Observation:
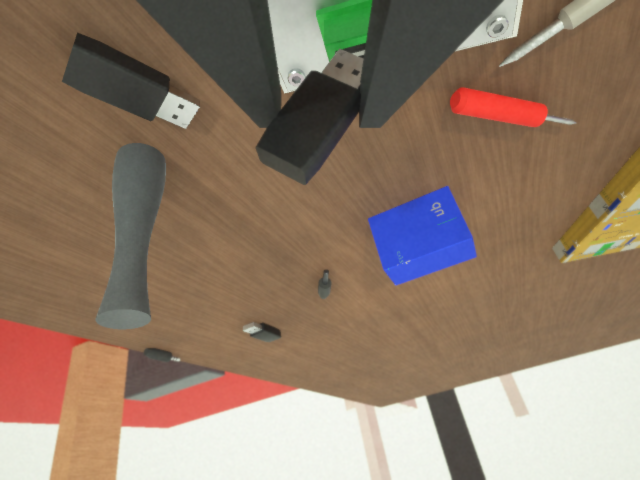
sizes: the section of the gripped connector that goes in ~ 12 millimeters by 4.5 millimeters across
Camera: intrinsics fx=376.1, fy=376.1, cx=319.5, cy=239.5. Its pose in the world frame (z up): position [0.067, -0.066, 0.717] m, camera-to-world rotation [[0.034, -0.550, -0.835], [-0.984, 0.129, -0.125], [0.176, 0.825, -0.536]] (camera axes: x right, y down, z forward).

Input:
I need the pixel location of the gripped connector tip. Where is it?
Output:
(357,61)

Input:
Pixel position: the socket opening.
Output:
(356,53)

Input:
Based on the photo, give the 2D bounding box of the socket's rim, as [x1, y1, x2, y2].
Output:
[334, 39, 379, 65]

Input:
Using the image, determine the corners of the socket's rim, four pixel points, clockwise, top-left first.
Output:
(334,51), (376,39), (379,55), (338,65)

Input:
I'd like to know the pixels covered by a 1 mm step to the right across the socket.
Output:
3.4

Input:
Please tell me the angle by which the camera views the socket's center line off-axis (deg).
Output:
34°

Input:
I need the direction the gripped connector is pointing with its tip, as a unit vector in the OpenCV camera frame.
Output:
[0.52, -0.81, 0.27]

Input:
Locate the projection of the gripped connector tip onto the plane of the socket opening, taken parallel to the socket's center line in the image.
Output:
(356,51)

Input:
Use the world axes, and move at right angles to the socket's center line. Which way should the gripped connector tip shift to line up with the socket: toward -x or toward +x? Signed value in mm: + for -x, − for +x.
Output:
0.6

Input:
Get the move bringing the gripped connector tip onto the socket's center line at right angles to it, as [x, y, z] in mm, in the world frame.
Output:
[-0.6, -0.3, 0.0]

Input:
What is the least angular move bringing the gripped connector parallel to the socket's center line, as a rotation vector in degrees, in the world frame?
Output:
[31, 11, 0]

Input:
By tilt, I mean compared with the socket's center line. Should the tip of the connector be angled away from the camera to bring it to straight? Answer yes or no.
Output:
yes

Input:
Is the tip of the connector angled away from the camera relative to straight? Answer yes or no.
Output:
no

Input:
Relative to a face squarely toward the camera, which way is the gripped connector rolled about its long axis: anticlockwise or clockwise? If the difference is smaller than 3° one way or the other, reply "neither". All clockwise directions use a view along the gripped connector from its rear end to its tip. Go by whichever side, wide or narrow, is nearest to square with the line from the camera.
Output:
Anticlockwise

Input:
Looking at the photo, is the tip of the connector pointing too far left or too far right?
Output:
It's pointing too far right.

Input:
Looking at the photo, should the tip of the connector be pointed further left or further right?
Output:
It should be pointed further left.

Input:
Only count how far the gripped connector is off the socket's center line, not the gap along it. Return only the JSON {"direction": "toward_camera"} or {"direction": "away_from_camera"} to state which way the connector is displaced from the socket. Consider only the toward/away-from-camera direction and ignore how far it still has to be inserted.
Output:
{"direction": "toward_camera"}

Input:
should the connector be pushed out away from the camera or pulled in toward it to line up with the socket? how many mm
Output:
pushed out away from the camera, 0.7 mm

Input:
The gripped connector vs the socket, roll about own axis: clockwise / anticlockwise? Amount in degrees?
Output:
Clockwise, 16°

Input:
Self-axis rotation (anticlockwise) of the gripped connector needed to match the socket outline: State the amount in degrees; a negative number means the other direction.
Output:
16
